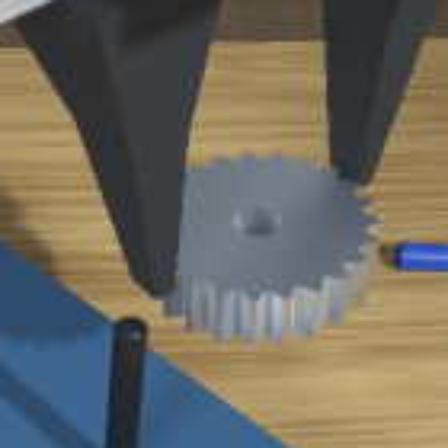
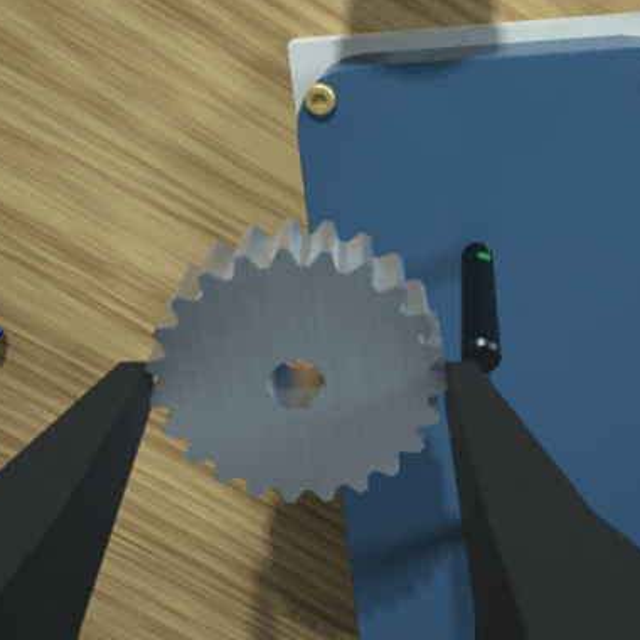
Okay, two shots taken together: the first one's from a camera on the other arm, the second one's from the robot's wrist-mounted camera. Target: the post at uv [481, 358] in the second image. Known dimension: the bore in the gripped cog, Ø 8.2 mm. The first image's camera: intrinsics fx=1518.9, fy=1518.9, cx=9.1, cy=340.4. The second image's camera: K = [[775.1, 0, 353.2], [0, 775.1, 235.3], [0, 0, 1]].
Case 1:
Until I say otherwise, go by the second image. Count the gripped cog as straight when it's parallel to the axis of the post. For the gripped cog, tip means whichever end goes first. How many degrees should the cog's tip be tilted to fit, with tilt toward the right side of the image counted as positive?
7°

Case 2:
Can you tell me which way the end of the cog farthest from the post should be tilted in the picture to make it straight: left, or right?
Left

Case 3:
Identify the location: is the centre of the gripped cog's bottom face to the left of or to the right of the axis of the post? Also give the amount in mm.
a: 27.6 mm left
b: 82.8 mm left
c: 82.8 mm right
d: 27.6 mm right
a

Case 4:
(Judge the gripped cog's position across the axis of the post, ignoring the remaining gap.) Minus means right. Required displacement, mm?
-27.6 mm

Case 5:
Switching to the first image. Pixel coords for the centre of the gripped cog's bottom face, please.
(257, 266)

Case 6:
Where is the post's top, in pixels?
(131, 324)

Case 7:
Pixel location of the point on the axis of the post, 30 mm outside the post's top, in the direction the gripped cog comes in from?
(143, 182)

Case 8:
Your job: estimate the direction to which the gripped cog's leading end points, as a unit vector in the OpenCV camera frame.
[0.09, 0.73, 0.68]

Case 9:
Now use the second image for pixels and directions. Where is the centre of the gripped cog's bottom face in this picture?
(301, 346)

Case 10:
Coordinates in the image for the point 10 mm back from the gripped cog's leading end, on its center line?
(297, 383)

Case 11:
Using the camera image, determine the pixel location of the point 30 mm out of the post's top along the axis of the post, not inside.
(486, 494)

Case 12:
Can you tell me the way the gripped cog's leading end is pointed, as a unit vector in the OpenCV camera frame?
[0.00, -0.40, 0.92]

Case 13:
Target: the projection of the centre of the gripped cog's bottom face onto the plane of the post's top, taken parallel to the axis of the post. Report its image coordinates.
(304, 336)

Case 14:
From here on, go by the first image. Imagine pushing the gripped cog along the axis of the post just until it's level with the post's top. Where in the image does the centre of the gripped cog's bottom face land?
(255, 279)
